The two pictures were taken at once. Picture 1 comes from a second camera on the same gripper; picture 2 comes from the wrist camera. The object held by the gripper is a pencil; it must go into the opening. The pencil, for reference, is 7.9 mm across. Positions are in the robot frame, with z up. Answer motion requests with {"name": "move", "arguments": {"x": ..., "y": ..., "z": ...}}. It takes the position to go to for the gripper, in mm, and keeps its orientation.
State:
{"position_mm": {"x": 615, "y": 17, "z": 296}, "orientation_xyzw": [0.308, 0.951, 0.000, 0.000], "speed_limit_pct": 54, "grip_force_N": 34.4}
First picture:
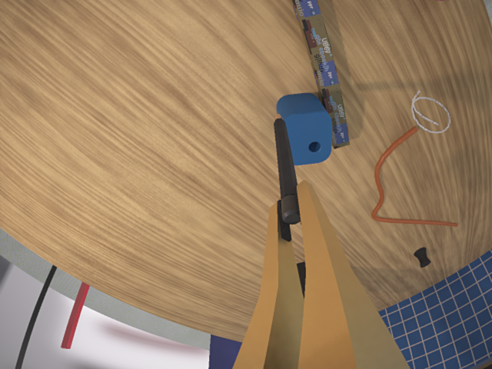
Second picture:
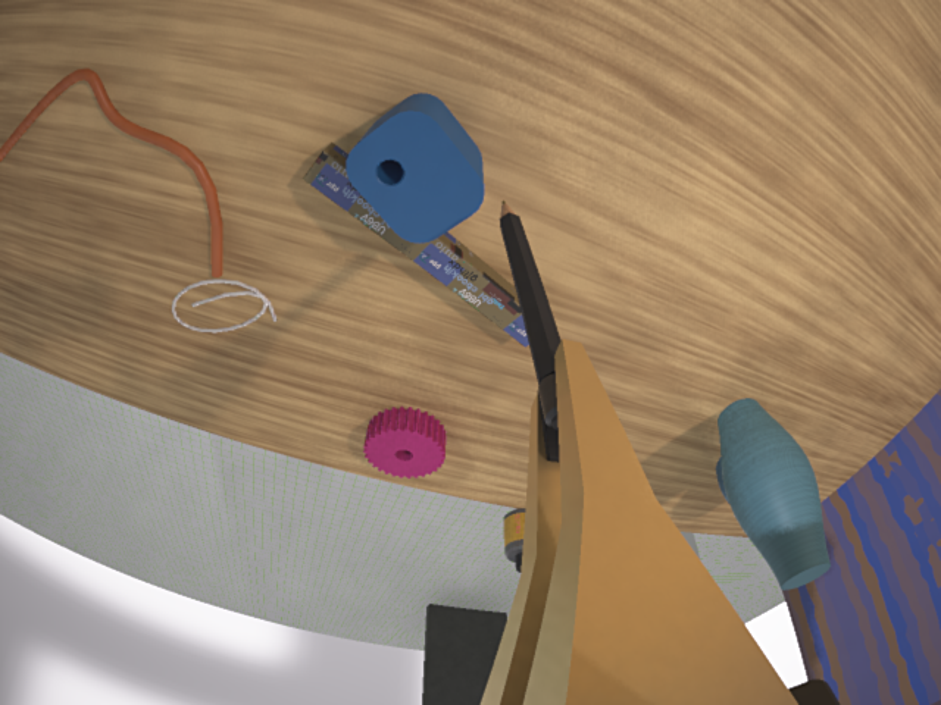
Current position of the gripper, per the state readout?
{"x": 615, "y": 17, "z": 296}
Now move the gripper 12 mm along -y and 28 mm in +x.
{"name": "move", "arguments": {"x": 643, "y": 5, "z": 296}}
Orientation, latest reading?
[0.308, 0.951, 0.000, 0.000]
